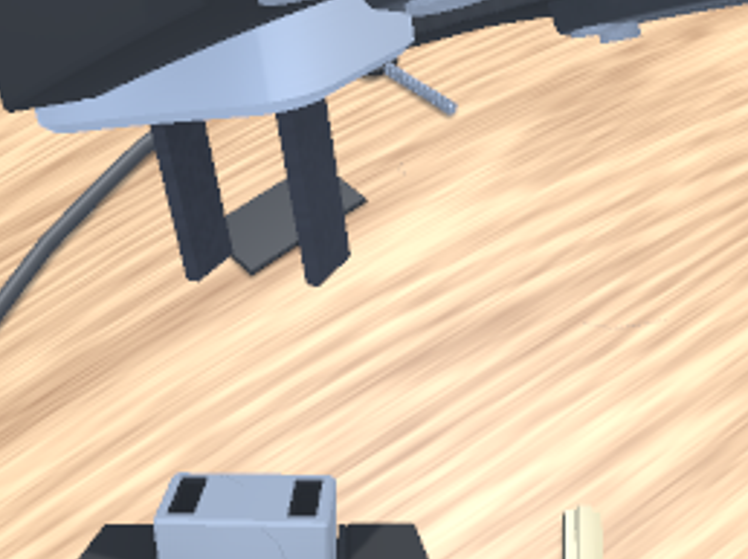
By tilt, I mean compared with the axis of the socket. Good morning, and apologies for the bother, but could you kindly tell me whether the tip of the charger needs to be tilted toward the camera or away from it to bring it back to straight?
Toward
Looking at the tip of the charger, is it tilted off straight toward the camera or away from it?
Away
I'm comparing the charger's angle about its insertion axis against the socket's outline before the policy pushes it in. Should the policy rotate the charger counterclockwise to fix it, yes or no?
Yes.
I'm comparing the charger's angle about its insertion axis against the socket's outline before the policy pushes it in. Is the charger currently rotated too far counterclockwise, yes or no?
No.
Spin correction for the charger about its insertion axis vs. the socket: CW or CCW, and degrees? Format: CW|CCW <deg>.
CCW 21.2
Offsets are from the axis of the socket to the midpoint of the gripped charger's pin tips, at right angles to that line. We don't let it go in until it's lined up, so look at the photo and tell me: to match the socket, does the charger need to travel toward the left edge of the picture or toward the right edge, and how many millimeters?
Toward the left edge, 3.5 mm
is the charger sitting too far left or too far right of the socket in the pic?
too far right
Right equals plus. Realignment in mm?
-3.5 mm
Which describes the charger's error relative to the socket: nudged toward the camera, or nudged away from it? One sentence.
It's nudged toward the camera.
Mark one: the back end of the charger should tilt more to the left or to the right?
right
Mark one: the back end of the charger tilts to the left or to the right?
left
